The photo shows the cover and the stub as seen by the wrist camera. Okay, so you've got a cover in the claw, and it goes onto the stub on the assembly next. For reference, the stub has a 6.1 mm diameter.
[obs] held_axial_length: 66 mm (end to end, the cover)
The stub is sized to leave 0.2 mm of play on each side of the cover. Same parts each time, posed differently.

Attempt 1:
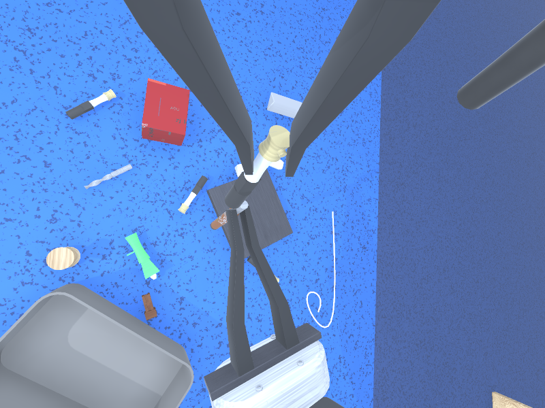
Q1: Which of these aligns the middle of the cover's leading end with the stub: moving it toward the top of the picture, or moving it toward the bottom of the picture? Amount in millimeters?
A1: 0.6 mm down
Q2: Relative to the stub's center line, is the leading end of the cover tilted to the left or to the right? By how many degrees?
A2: 3° left
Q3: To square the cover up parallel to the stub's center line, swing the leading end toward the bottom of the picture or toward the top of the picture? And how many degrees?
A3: 12° up
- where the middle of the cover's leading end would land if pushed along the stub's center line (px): (231, 202)
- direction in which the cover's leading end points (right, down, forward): [-0.43, 0.43, 0.79]

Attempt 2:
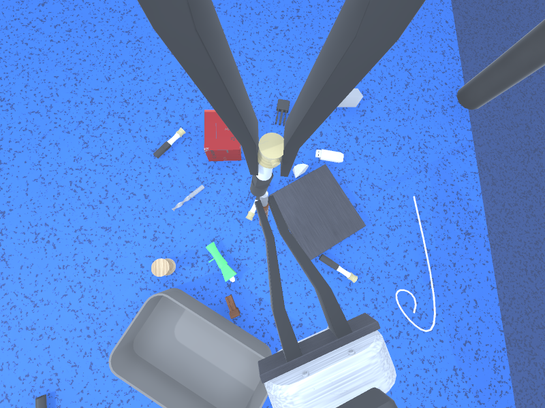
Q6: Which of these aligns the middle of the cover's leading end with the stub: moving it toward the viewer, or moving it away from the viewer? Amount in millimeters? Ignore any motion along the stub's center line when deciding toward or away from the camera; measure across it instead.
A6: 0.3 mm toward
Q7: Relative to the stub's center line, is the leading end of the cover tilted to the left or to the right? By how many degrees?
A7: 6° left
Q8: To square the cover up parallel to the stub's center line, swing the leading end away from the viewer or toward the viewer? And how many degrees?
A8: 5° toward
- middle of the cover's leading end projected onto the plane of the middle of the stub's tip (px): (258, 193)
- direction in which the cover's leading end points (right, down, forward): [-0.13, 0.23, 0.97]

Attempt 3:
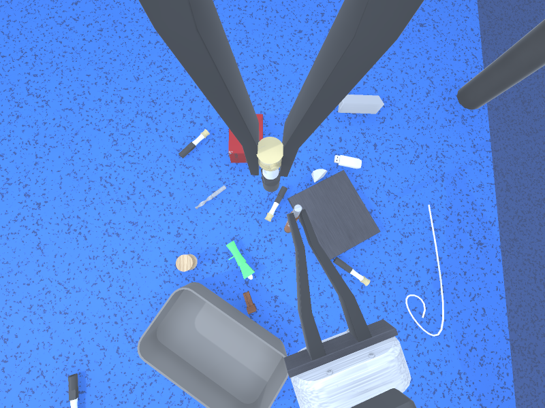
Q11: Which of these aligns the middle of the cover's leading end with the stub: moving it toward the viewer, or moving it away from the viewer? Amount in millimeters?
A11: 3.4 mm toward
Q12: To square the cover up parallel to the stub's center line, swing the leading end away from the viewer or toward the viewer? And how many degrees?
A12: 8° toward
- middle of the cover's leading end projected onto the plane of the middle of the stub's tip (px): (270, 196)
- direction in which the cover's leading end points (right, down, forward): [0.02, 0.14, 0.99]

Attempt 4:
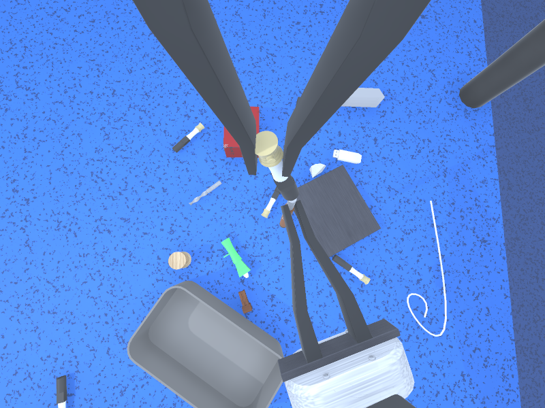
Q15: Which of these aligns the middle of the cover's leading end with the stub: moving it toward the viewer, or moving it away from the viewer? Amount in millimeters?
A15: 0.9 mm away
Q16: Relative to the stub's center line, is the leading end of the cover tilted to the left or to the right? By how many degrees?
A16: 15° right
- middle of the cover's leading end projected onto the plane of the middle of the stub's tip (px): (288, 198)
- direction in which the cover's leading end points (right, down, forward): [0.26, 0.29, 0.92]

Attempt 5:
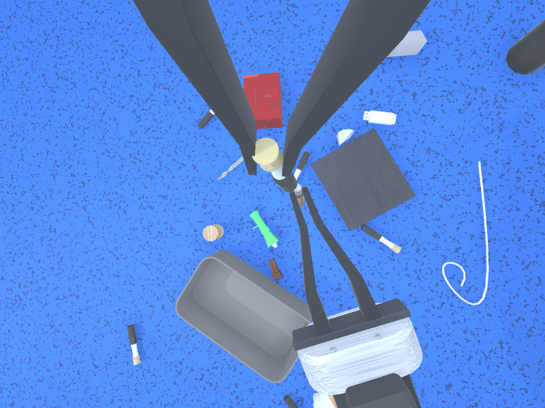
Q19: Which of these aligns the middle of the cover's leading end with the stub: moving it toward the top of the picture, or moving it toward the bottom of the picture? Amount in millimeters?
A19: 0.4 mm down
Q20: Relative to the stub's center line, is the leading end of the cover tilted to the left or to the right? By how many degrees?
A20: 5° right
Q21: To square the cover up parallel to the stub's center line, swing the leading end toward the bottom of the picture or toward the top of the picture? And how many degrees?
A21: 1° up
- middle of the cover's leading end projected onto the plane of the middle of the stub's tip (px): (290, 187)
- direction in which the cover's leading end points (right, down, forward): [0.24, 0.14, 0.96]

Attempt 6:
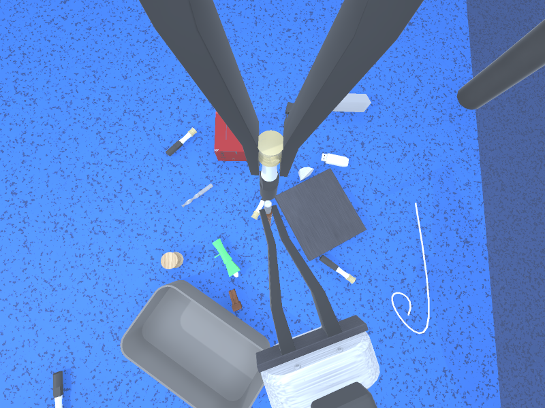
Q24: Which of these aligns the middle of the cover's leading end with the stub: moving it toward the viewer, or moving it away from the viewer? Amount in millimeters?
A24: 0.0 mm
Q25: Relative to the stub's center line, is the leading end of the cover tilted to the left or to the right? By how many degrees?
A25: 0°
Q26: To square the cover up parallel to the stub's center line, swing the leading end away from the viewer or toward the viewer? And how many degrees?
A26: 0°
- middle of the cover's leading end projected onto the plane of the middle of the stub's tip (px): (267, 203)
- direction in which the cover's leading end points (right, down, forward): [-0.01, 0.28, 0.96]
